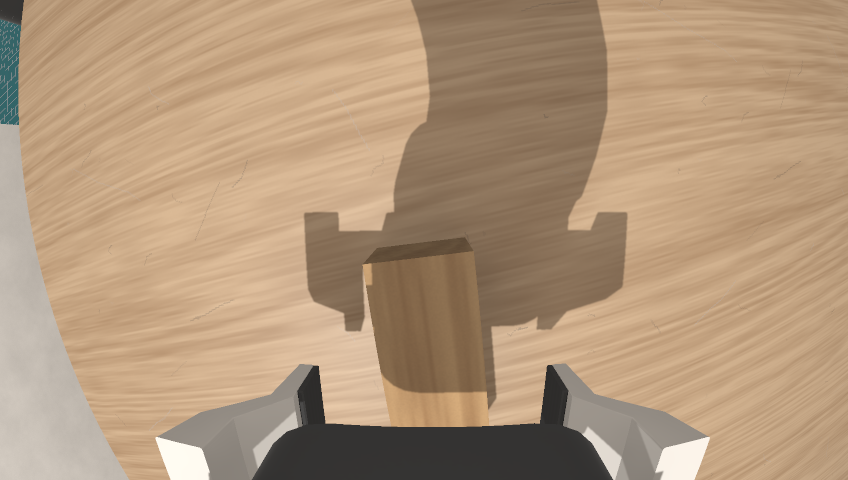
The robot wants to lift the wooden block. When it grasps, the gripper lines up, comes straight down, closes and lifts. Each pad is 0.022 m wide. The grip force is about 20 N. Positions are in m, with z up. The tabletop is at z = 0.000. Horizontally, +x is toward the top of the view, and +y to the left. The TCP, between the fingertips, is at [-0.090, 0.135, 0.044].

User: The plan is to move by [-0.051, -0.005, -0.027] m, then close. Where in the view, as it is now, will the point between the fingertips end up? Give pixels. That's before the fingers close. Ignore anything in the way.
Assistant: [443, 469]

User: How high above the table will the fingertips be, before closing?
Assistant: 0.017 m

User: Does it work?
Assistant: No.

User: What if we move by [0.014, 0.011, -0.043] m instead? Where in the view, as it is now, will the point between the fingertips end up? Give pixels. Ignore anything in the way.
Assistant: [404, 313]
